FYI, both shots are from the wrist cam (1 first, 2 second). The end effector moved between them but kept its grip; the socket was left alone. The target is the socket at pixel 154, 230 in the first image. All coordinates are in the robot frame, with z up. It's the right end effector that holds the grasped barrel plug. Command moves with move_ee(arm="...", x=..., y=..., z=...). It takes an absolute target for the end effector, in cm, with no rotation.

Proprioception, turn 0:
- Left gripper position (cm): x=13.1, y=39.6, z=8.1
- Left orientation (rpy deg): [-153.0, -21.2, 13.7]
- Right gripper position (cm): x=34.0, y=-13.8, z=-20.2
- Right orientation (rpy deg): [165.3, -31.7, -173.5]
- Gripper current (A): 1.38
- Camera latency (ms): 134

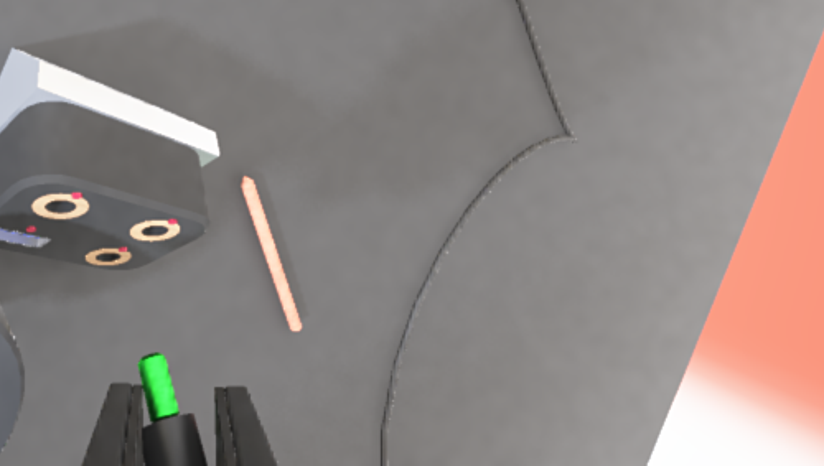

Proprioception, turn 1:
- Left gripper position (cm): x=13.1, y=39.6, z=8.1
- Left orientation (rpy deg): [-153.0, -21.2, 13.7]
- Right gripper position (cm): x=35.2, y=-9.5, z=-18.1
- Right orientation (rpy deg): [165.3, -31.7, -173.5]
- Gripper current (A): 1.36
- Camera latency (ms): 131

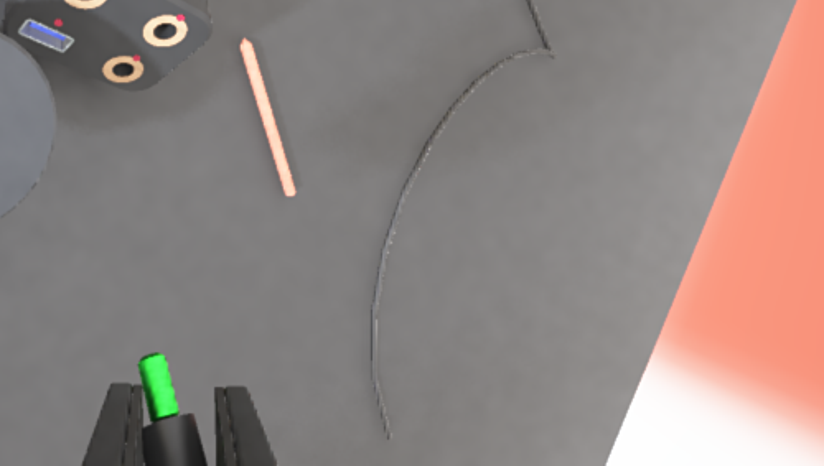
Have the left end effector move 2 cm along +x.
move_ee(arm="left", x=15.1, y=39.6, z=8.1)
